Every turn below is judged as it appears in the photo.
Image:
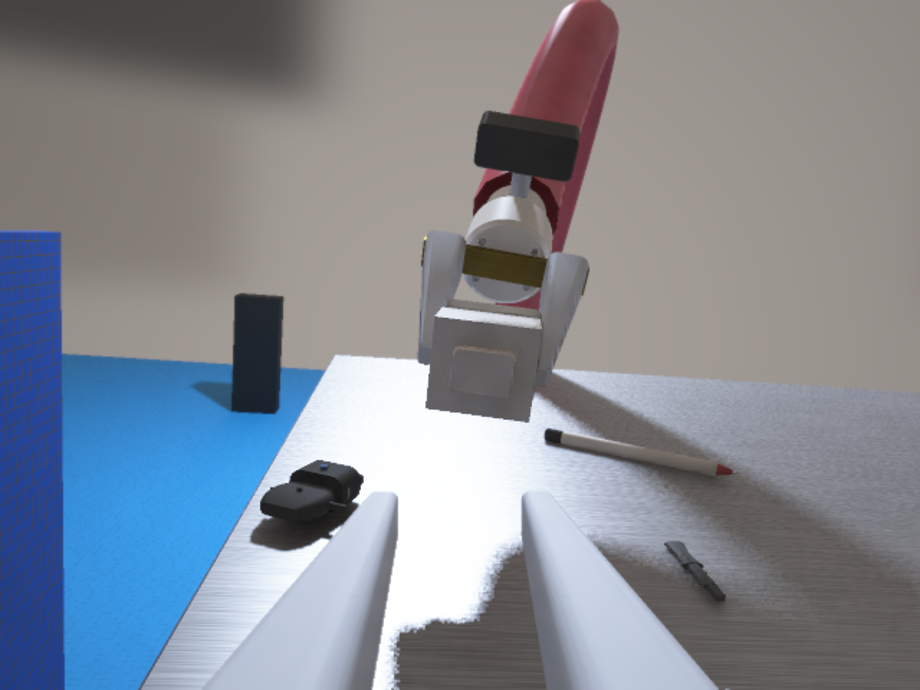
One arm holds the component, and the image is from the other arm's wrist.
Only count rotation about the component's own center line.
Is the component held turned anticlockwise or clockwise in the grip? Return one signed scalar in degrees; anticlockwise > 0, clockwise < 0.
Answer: 3
